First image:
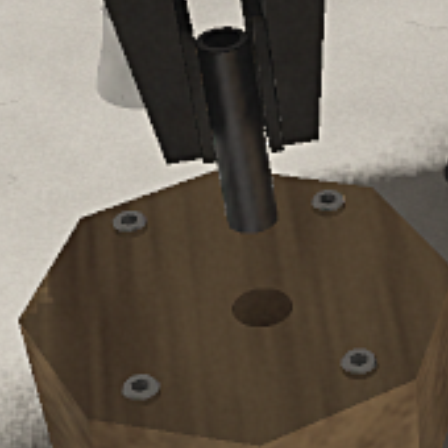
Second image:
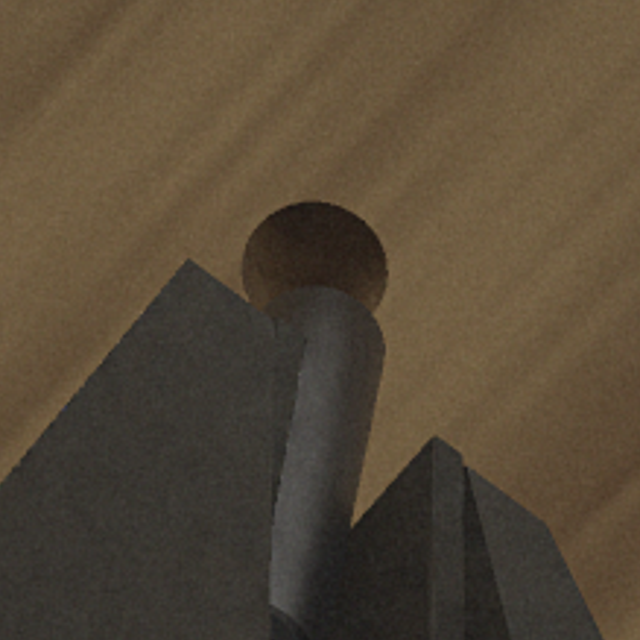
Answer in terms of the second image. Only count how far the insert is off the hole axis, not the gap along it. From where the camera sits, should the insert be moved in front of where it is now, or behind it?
behind

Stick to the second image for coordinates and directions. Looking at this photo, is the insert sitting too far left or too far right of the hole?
It's sitting too far right.

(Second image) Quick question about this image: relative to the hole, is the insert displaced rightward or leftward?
It's displaced rightward.

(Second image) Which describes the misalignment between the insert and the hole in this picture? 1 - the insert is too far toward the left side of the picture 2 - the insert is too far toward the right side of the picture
2

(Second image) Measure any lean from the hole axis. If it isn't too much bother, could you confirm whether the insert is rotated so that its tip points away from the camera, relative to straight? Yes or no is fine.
No

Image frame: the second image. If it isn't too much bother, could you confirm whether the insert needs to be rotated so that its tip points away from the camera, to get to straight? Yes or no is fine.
Yes

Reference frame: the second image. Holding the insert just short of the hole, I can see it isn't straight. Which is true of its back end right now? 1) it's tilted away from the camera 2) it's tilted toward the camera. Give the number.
1
